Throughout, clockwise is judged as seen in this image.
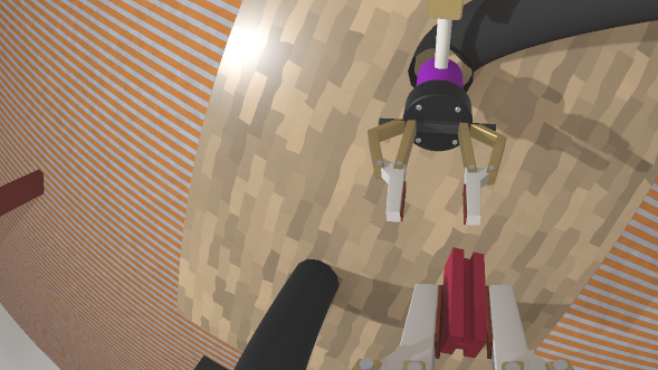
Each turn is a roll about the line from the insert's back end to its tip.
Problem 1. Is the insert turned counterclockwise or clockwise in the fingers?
clockwise
